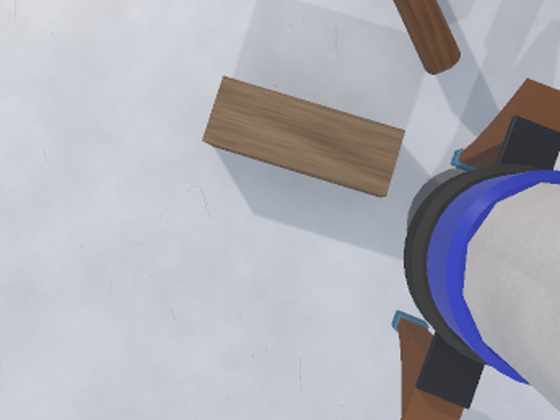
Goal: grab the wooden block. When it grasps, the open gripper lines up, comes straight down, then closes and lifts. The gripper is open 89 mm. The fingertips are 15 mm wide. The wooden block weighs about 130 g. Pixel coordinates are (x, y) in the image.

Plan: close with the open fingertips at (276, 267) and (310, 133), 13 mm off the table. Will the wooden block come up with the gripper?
No
